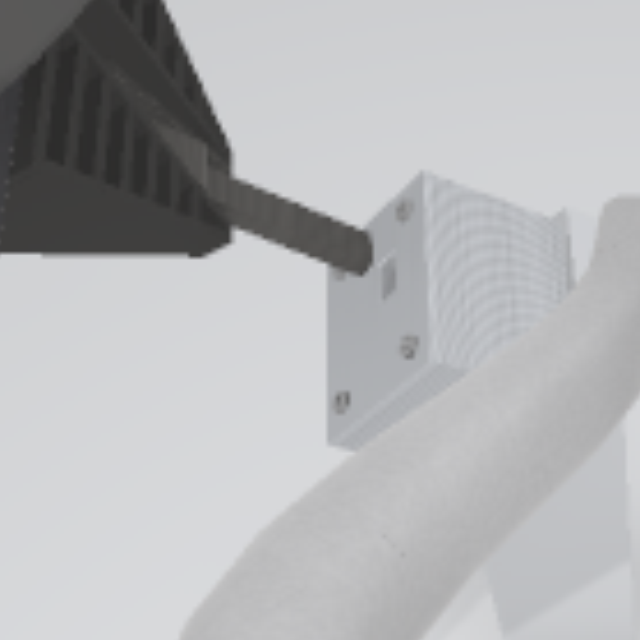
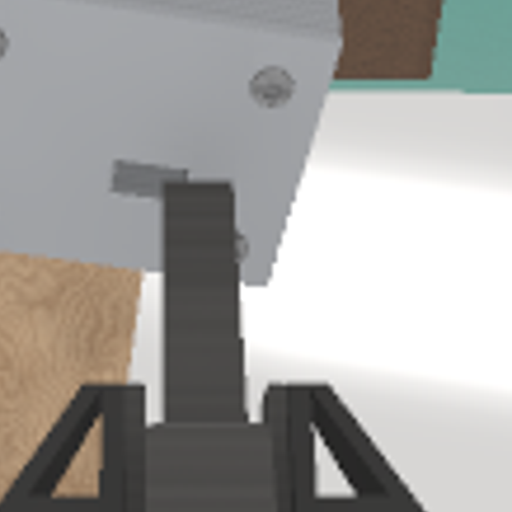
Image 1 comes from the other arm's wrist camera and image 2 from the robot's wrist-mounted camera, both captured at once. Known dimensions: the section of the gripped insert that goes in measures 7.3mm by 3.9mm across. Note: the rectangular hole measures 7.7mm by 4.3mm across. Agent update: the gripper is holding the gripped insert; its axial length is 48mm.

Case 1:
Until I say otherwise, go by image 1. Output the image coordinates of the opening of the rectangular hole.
[386, 276]
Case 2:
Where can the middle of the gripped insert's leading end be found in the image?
[366, 255]
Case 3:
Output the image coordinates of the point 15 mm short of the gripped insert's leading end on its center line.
[291, 225]
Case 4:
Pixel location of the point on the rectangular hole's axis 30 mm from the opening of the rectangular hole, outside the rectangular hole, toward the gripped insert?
[226, 226]
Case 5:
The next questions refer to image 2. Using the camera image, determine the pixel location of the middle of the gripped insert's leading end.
[196, 193]
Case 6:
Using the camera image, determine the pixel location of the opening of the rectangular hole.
[149, 184]
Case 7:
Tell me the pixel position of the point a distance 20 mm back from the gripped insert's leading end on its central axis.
[201, 339]
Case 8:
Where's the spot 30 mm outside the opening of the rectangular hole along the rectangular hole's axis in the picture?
[134, 397]
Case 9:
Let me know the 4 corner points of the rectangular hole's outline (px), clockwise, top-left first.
[115, 162], [189, 173], [182, 205], [110, 194]
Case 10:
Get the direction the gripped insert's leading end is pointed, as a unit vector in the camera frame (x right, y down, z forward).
[0.00, -0.77, 0.64]
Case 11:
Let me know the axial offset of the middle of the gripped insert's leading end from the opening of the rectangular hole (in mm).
2.8
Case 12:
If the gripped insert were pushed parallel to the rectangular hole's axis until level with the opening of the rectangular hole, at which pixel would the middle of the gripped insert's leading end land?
[197, 176]
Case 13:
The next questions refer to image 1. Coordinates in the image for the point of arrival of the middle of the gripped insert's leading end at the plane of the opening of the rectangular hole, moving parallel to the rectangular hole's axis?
[380, 260]
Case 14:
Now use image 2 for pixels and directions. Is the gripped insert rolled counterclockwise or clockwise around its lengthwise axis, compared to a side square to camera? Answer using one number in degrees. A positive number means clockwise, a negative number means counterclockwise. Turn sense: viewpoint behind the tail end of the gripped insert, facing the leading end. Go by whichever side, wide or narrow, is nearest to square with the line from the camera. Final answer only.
+3.2
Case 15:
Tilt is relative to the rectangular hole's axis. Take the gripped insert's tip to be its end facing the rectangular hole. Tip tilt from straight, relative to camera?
2.7° toward the camera.
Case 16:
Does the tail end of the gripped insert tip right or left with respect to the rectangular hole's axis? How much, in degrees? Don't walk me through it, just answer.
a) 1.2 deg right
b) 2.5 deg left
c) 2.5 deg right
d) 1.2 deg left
c
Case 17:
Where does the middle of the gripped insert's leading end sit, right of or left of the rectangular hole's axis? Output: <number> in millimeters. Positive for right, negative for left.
+4.9
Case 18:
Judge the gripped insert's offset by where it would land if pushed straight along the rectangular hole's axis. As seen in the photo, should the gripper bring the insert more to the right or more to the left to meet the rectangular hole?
It should bring it more to the left.
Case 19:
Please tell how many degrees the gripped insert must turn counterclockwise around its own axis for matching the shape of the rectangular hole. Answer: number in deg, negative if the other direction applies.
-8.5
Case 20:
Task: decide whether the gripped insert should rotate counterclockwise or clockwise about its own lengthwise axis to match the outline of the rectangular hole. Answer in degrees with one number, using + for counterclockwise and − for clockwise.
-8.5
